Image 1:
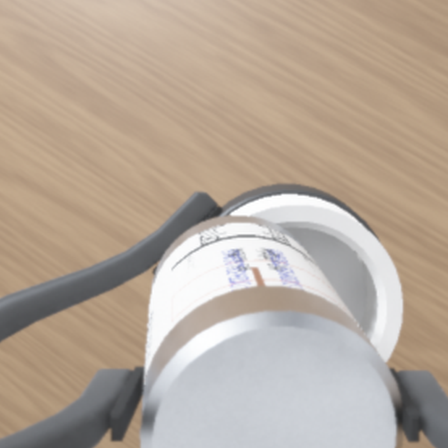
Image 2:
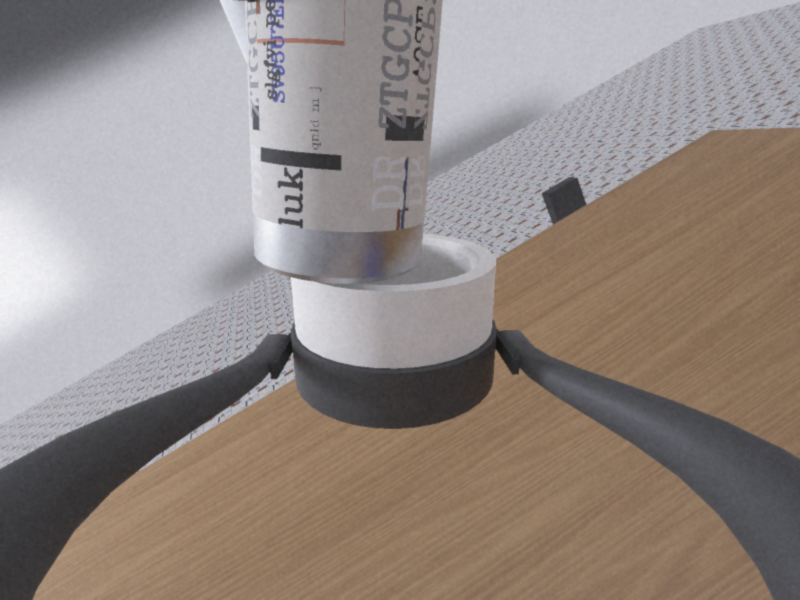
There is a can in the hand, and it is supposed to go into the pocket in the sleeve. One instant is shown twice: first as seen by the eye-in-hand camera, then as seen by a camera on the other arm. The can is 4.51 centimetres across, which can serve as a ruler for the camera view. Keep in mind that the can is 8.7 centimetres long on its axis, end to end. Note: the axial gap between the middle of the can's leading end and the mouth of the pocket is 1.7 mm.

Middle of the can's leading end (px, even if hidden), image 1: (236, 296)
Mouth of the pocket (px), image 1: (295, 312)
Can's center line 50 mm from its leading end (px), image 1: (254, 363)
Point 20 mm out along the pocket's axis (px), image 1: (302, 333)
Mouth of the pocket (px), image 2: (393, 256)
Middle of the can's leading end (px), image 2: (339, 259)
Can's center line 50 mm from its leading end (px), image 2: (344, 60)
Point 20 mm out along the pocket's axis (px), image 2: (392, 187)
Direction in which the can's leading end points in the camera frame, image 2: [-0.07, 0.94, 0.35]
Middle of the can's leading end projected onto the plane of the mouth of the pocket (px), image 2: (339, 265)
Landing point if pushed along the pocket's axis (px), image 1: (236, 295)

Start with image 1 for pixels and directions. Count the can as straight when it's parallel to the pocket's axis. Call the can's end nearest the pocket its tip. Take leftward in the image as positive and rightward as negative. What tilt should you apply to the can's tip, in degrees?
-3°

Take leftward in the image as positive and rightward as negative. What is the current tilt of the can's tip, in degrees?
3°

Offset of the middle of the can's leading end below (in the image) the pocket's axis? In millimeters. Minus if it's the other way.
-5.3

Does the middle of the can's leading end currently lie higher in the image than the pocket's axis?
Yes

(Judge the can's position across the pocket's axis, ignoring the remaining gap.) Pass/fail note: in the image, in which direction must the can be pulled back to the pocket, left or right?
Right

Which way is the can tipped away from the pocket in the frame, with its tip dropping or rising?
rising

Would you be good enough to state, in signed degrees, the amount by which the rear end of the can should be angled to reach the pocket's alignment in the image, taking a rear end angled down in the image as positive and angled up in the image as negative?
-3°
